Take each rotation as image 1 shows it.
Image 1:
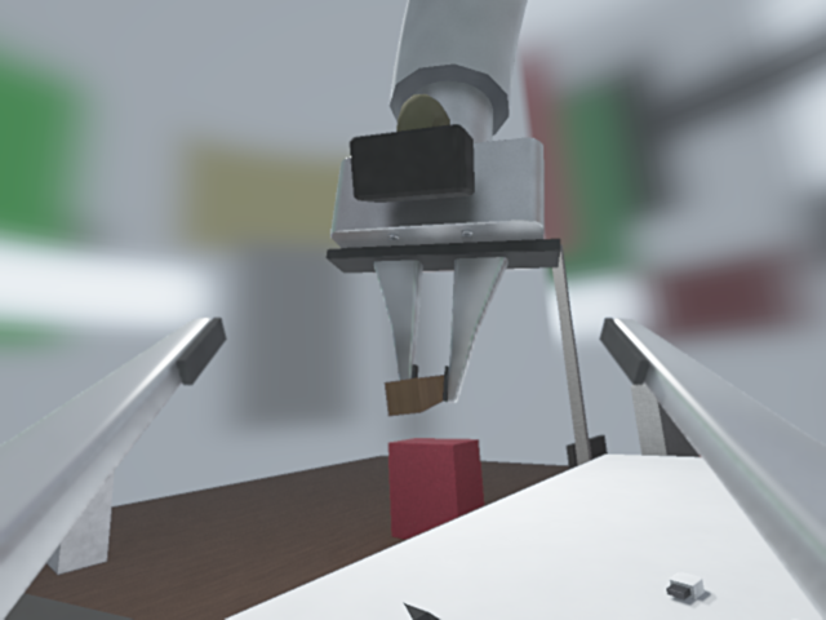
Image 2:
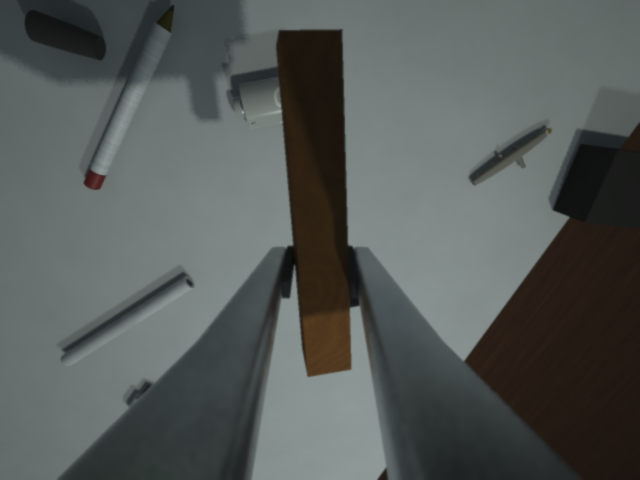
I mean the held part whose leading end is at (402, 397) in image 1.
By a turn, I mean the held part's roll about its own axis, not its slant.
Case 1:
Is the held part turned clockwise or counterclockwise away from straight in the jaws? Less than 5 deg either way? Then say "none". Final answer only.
counterclockwise
